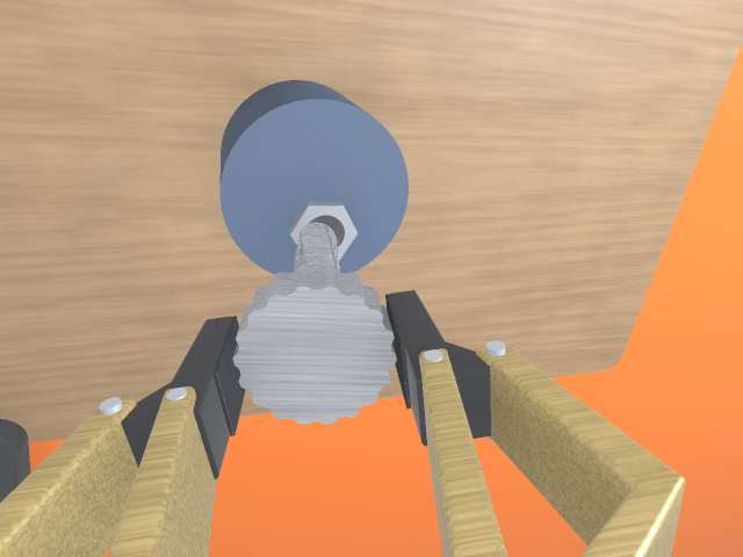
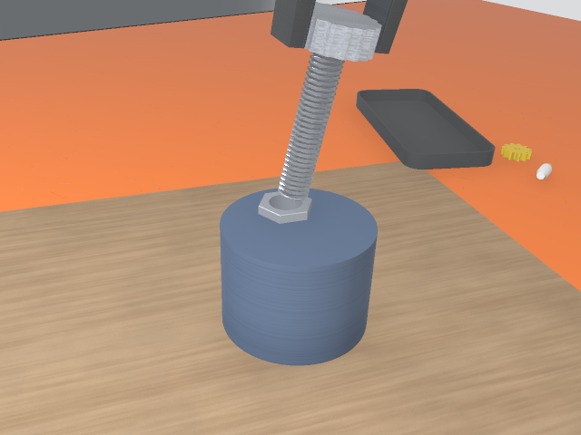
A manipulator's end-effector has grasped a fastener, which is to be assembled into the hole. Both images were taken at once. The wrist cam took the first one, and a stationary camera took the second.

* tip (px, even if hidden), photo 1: [317, 240]
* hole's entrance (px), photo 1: [324, 234]
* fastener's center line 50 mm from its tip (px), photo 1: [316, 279]
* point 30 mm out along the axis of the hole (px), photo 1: [336, 259]
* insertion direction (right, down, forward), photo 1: [-0.26, -0.46, 0.85]
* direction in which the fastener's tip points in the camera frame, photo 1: [-0.10, -0.39, 0.92]
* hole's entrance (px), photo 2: [285, 202]
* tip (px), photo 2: [292, 193]
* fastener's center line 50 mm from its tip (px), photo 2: [311, 119]
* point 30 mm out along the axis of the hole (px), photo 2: [287, 158]
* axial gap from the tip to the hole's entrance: 5.2 mm
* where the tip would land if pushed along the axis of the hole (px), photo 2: [292, 200]
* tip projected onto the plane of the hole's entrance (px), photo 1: [315, 236]

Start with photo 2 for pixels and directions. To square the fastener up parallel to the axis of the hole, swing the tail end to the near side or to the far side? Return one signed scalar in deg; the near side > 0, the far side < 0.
-1

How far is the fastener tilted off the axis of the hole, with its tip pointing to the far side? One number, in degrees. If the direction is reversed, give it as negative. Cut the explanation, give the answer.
+1

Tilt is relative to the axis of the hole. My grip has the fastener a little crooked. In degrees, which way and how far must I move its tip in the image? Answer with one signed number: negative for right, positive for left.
-11°

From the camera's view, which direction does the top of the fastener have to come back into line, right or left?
Left

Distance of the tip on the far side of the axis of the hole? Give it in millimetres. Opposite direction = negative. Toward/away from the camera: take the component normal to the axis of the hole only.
+2.6

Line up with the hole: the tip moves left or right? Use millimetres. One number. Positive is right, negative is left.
-4.1

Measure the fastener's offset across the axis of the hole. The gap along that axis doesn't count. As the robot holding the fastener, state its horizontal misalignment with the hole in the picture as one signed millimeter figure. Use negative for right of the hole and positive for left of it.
-4.1 mm

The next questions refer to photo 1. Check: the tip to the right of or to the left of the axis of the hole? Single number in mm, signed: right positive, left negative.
-4.8

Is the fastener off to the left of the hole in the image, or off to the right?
It's off to the left.
